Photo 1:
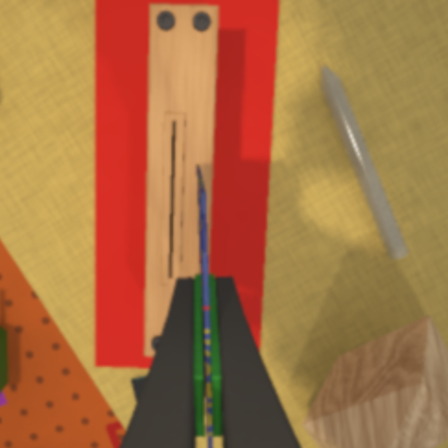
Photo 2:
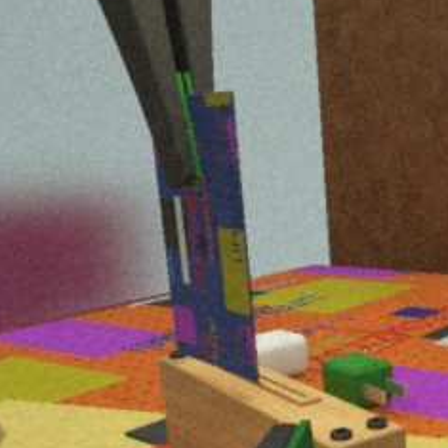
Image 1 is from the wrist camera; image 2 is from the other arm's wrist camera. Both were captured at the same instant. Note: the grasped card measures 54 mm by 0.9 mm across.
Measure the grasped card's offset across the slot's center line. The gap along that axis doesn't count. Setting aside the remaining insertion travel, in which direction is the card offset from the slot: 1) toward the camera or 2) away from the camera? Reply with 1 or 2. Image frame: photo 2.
2
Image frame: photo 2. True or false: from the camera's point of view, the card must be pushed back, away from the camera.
False
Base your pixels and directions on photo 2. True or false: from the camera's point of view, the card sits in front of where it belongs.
False
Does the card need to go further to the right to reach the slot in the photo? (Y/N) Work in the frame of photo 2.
Y
